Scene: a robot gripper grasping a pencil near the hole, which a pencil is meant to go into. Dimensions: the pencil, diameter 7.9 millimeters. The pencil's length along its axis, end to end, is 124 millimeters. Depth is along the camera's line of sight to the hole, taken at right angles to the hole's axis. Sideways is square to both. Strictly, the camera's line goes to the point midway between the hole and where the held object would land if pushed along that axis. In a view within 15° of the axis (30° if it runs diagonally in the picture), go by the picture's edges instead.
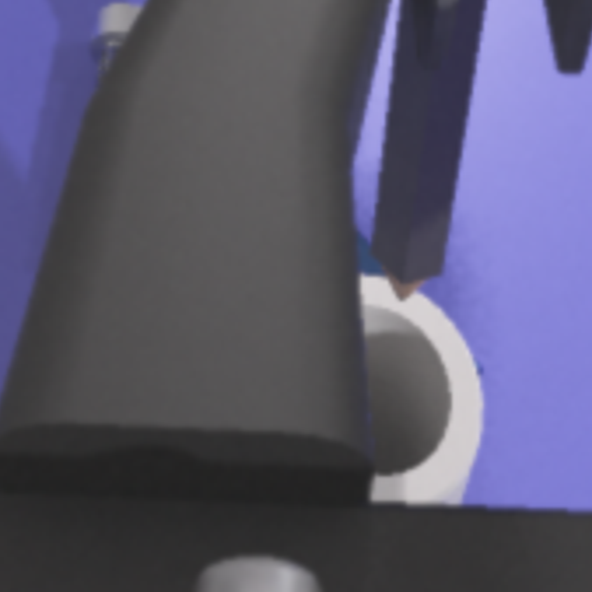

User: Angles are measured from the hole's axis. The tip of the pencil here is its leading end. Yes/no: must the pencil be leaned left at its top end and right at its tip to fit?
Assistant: no

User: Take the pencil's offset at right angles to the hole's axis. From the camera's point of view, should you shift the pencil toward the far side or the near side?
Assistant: The near side

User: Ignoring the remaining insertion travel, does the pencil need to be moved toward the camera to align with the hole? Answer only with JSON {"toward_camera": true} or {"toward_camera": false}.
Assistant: {"toward_camera": true}

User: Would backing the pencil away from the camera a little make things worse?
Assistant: Yes
